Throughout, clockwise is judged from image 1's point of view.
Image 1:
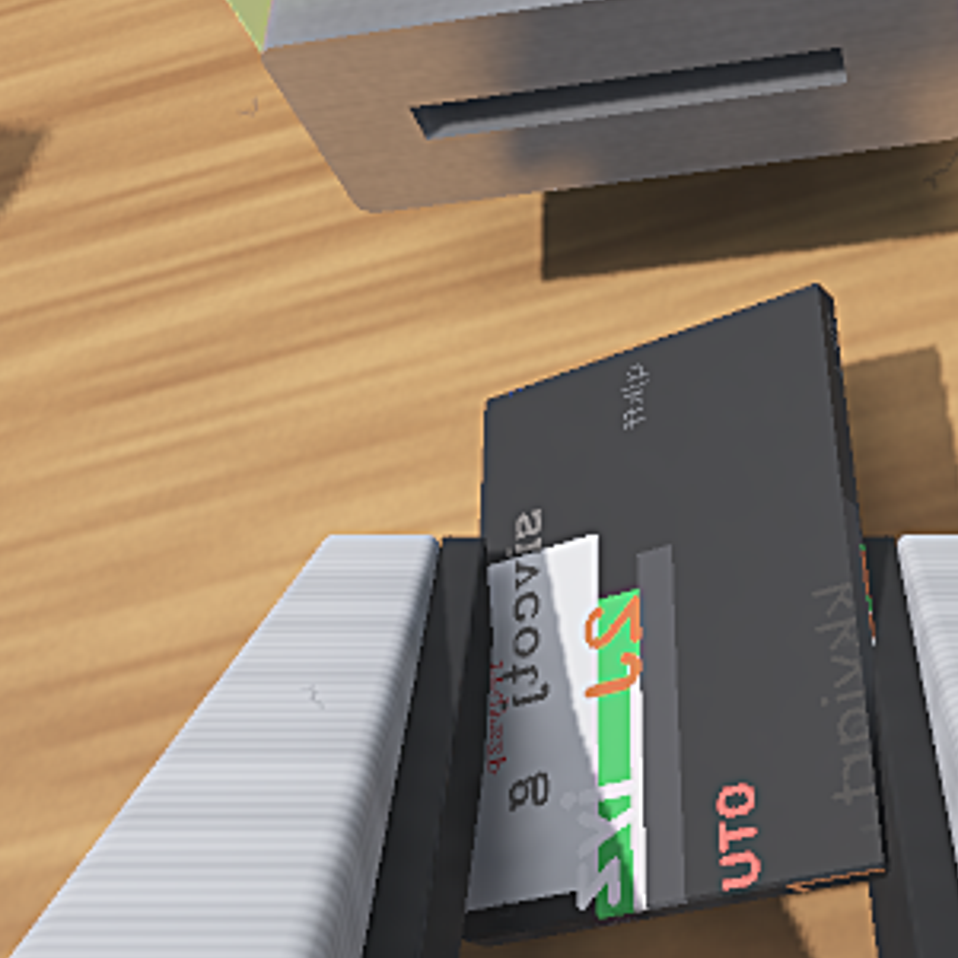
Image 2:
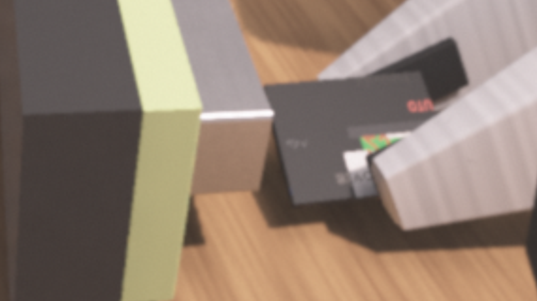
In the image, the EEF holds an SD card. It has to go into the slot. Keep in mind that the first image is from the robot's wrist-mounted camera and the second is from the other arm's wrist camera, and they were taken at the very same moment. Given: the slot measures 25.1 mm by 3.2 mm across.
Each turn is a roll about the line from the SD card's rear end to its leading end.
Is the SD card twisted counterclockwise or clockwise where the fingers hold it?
Counterclockwise
